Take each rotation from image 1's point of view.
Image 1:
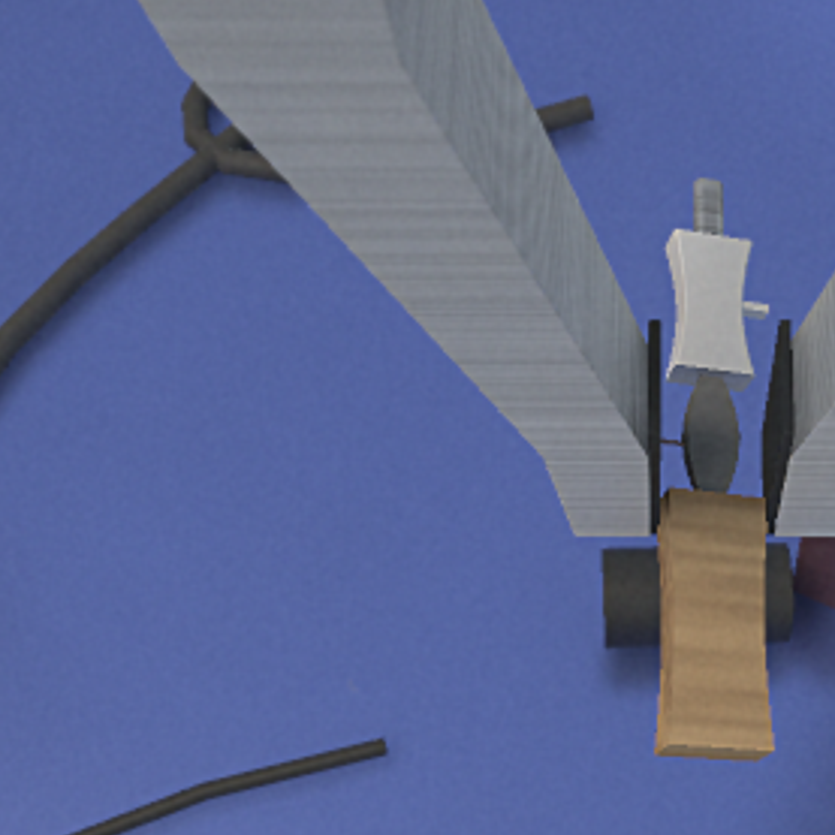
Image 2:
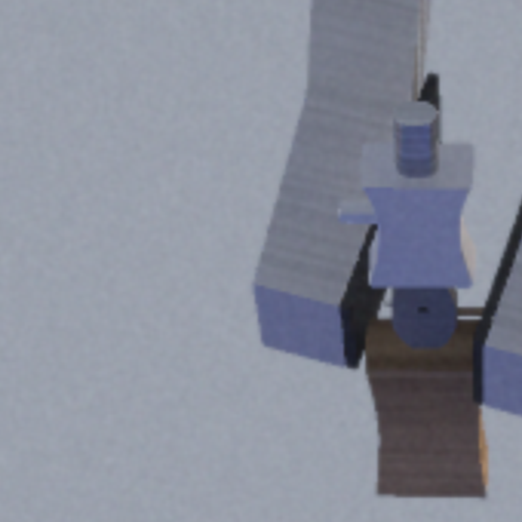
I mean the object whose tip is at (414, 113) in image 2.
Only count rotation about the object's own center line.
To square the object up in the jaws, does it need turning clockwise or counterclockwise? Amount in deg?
counterclockwise, 16°
